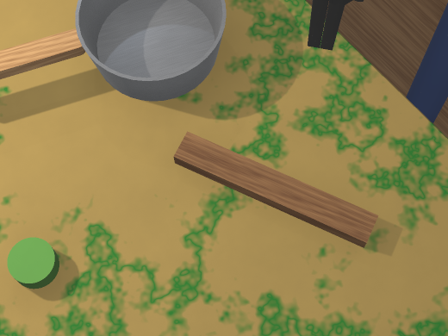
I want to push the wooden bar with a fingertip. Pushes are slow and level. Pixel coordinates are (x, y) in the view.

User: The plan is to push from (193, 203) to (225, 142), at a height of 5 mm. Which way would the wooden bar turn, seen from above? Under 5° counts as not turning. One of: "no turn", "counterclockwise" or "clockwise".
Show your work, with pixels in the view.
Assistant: In the view, it goes mostly up.
The center of mass is at (274, 188).
The push's line passes left of the center of mass.
Pushing up, left of the center of mass, turns it clockwise.
Answer: clockwise
